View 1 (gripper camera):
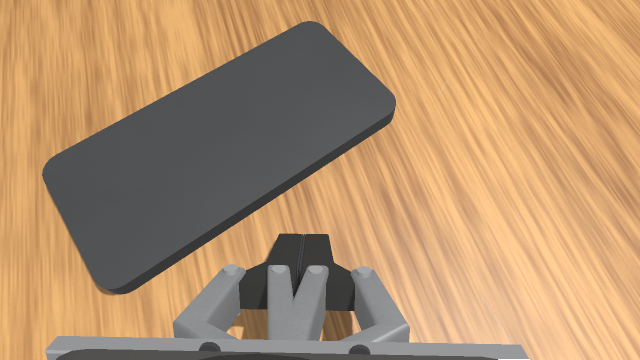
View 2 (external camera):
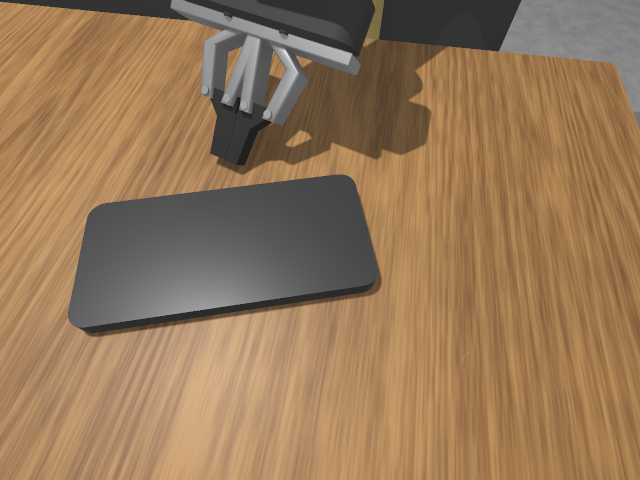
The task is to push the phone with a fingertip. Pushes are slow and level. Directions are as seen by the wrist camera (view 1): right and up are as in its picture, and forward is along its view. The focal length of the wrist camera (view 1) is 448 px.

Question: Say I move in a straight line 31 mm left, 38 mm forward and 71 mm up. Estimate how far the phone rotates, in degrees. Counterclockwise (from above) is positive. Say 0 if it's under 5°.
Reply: 34
